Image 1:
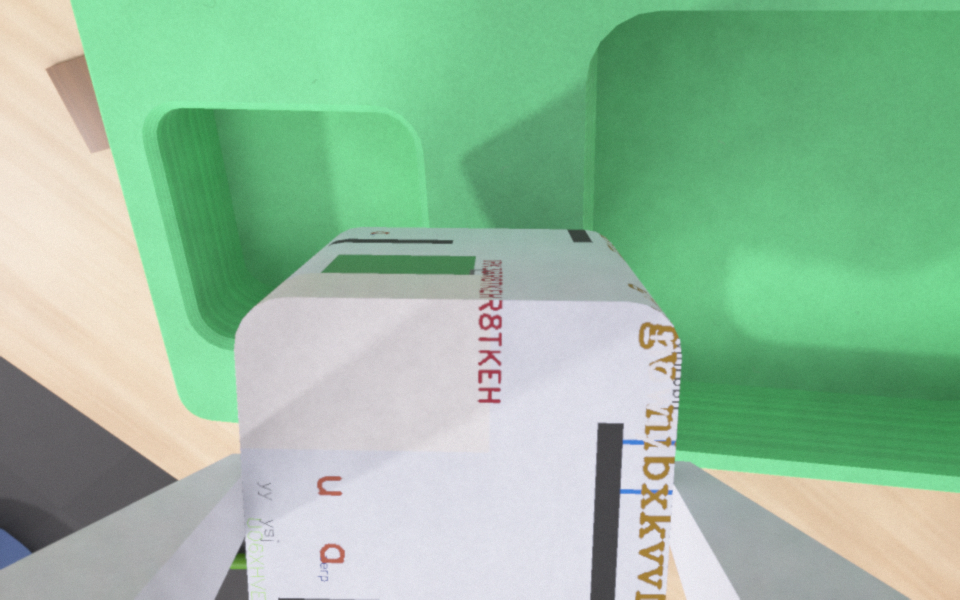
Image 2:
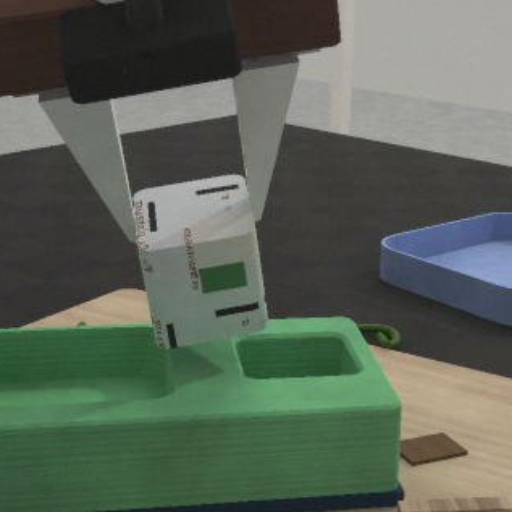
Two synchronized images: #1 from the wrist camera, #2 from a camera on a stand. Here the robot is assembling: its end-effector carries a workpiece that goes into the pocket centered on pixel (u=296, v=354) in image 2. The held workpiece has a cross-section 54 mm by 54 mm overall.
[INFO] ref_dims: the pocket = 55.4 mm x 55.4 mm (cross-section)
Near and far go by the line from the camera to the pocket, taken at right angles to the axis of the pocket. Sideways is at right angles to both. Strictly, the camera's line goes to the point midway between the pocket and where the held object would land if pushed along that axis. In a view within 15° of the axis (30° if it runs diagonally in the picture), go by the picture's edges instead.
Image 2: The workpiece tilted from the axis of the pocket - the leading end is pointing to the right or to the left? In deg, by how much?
right, 8°
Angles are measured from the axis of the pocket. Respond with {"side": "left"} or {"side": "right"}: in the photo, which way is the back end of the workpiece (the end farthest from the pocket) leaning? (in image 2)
{"side": "left"}
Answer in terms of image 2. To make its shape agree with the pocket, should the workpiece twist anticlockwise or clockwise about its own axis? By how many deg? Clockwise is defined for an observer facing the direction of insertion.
anticlockwise, 1°
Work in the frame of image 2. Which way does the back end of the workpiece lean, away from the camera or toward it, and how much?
Toward the camera, 18 degrees.
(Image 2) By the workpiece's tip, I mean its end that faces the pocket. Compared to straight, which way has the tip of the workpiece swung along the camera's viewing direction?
Away from the camera
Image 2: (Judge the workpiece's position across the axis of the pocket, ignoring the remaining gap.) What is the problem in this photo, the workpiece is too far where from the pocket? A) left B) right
A
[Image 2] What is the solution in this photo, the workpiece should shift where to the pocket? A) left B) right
B
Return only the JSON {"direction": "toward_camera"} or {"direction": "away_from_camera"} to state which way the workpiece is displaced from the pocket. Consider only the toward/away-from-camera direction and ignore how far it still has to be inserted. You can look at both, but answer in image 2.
{"direction": "away_from_camera"}
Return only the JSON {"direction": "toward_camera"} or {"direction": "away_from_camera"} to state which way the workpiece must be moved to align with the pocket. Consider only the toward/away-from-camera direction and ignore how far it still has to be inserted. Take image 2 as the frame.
{"direction": "toward_camera"}
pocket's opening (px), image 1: (294, 240)
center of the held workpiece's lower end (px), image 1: (471, 369)
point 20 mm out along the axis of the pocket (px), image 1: (255, 287)
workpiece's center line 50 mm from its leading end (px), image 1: (458, 486)
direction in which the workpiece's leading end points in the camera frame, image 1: [0.02, -0.23, 0.97]
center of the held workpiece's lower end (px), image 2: (208, 306)
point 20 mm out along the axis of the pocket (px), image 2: (297, 315)
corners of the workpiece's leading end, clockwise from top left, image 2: (150, 284), (256, 265), (270, 330), (156, 351)
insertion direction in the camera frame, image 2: [-0.04, 0.98, 0.19]
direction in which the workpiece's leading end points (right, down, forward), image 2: [0.06, 0.87, 0.50]
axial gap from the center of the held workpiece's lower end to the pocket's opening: 20.8 mm
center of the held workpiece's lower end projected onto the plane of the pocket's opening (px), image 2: (208, 346)
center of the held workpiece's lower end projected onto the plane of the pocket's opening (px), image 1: (491, 312)
